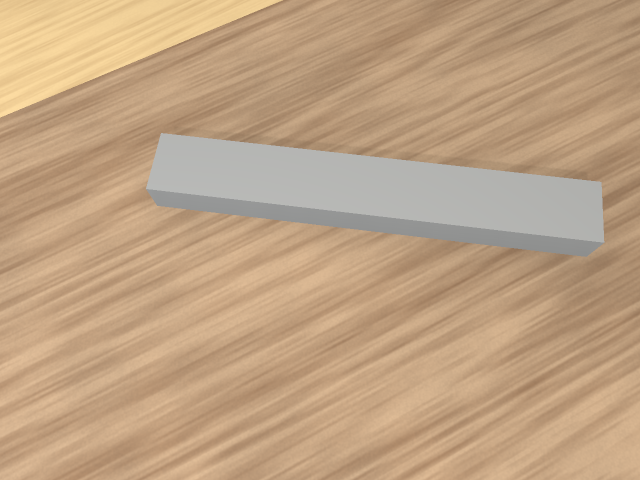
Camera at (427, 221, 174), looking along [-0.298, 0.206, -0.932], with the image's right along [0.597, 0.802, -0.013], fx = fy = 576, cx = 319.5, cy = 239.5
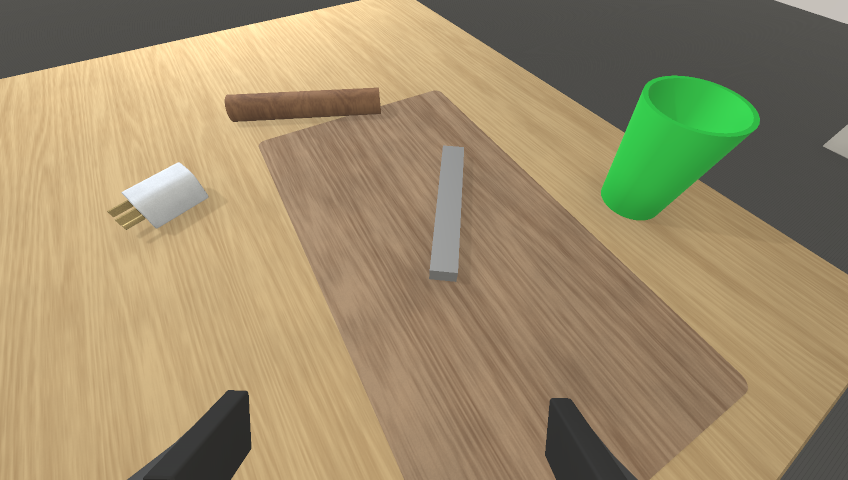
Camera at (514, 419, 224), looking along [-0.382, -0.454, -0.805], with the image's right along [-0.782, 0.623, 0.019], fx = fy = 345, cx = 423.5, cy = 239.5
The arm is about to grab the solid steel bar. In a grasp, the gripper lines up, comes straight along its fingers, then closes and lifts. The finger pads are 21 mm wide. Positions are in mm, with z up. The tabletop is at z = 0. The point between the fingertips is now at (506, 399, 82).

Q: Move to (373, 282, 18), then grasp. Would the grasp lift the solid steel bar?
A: Yes
